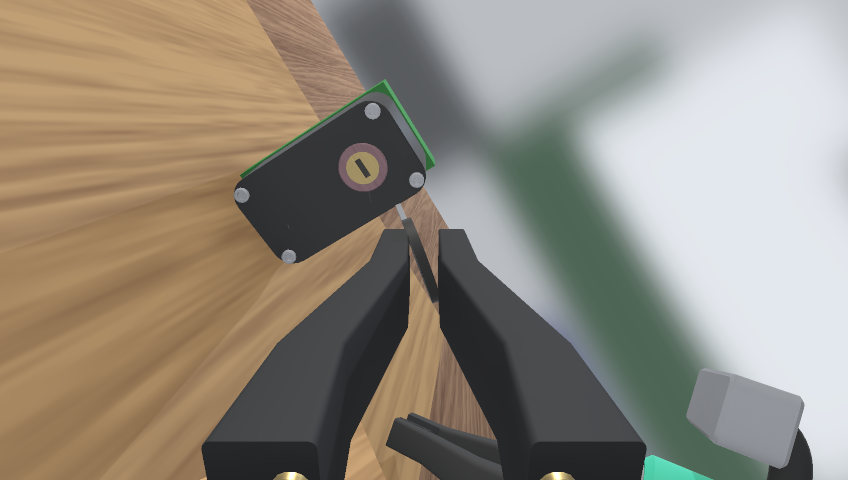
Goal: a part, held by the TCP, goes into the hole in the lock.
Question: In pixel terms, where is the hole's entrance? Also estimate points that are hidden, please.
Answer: (362, 168)

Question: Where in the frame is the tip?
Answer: (400, 210)

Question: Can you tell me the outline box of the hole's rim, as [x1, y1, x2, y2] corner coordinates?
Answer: [354, 158, 370, 178]

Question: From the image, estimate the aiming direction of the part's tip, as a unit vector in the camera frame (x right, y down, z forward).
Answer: [-0.19, -0.40, 0.89]

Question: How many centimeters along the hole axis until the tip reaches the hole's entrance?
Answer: 2.97 cm

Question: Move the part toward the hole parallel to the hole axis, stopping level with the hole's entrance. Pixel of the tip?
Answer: (402, 188)

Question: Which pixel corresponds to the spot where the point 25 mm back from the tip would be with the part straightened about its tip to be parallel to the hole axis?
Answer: (396, 234)

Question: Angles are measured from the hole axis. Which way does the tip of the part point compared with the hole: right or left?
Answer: Left

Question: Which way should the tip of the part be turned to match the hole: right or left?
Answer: Right

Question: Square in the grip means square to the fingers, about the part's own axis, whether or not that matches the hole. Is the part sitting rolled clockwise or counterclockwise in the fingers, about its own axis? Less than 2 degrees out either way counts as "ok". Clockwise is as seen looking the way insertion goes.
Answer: counterclockwise

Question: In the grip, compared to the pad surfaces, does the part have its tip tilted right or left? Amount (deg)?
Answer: left, 11 degrees

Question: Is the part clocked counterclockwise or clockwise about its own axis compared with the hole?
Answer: clockwise

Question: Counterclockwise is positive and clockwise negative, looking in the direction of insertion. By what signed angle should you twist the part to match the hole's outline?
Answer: +14°

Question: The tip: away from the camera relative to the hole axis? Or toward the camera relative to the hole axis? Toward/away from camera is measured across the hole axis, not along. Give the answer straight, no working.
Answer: away
